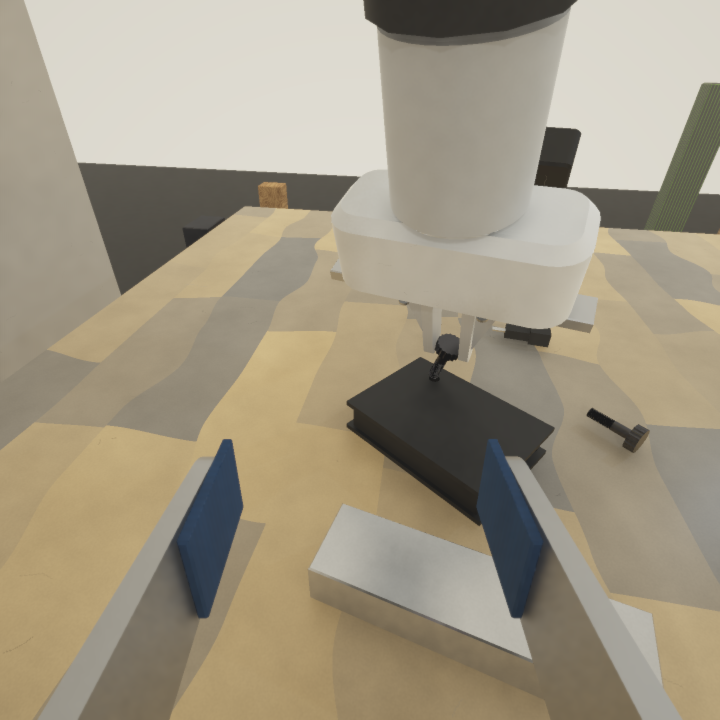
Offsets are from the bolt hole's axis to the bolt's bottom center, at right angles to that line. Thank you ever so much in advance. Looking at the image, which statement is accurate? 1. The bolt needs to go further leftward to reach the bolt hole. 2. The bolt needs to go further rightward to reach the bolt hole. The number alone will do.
2

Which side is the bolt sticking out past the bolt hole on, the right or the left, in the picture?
left

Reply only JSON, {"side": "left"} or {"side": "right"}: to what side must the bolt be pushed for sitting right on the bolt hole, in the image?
{"side": "right"}

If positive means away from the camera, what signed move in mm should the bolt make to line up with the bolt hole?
-2.2 mm

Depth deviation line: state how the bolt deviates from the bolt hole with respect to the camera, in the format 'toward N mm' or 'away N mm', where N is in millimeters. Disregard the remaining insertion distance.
away 2.2 mm

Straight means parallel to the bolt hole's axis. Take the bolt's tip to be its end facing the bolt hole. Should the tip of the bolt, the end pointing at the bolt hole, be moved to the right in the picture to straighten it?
Yes

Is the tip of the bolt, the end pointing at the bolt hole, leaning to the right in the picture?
No

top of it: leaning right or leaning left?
right

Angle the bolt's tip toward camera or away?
toward
